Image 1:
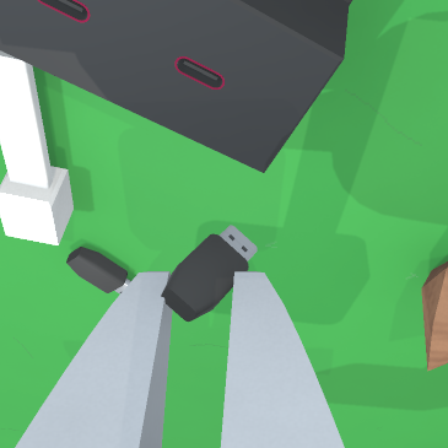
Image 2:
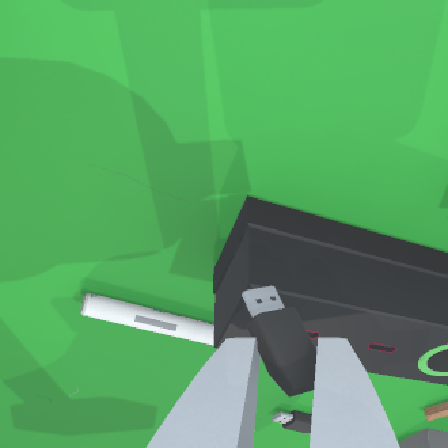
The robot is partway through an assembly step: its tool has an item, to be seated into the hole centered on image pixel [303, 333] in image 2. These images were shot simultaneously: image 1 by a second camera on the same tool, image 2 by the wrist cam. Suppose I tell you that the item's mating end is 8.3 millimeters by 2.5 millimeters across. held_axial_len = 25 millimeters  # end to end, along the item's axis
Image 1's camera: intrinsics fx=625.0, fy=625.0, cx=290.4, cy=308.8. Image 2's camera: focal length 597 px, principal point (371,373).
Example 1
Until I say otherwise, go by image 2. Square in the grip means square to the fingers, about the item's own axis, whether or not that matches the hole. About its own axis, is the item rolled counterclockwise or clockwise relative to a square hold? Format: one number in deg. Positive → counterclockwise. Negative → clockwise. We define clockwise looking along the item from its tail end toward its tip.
-34
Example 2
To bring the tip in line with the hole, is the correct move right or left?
Right
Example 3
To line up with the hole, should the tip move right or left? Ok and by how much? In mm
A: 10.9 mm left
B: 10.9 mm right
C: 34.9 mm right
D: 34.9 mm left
B
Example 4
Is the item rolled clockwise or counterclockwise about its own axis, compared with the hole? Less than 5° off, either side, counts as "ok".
ok
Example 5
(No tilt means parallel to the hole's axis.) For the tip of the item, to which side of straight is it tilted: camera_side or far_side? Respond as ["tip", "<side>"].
["tip", "camera_side"]
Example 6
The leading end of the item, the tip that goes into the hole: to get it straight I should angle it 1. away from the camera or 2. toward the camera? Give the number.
1
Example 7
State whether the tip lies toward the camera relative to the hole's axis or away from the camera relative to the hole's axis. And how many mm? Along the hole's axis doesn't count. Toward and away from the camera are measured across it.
33.6 mm toward
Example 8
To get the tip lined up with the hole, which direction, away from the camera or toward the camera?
Away
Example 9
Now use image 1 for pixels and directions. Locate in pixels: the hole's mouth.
(199,73)
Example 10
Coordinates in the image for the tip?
(243,238)
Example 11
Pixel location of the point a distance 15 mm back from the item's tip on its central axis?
(206,276)
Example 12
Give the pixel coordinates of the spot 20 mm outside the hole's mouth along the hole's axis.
(177,146)
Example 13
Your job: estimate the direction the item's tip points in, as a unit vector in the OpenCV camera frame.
[0.45, -0.59, 0.67]
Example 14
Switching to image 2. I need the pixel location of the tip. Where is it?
(257,290)
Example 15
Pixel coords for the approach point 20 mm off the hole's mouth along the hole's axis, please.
(307,396)
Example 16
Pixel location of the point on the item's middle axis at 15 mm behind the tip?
(286,348)
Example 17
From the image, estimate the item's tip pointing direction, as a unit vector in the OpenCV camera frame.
[-0.45, -0.87, 0.21]
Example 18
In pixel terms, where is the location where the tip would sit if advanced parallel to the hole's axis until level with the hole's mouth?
(257,257)
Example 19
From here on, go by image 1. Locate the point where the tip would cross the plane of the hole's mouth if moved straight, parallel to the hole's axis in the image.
(249,207)
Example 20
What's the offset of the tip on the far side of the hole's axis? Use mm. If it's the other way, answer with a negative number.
31.5
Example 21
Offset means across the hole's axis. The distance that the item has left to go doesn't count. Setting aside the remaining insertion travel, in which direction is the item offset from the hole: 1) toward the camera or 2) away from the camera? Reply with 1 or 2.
2
